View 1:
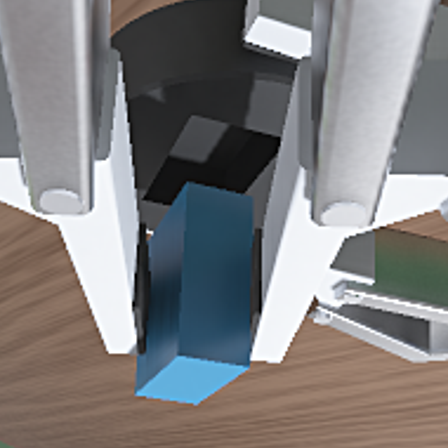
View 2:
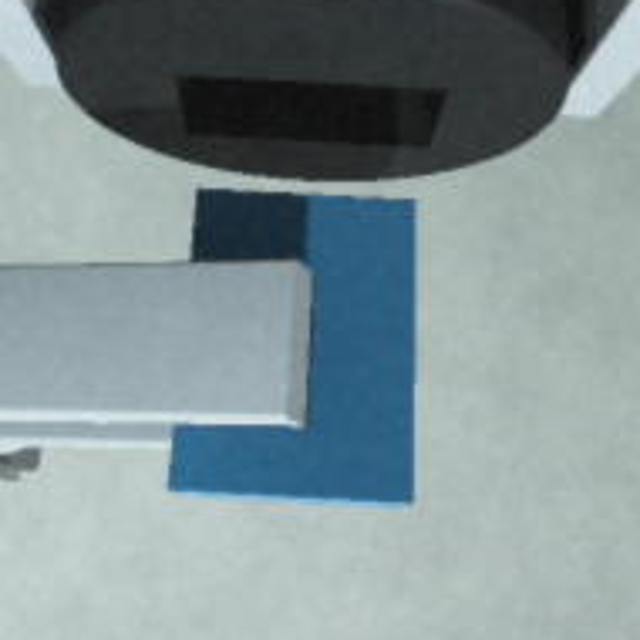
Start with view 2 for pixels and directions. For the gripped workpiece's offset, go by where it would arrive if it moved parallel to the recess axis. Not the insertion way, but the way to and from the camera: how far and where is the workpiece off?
2 mm too far from the camera

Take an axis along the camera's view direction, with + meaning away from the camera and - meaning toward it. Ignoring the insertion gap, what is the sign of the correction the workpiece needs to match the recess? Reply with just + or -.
-

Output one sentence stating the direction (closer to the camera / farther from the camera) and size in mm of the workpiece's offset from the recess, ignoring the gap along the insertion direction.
The workpiece is 2 mm farther from the camera.
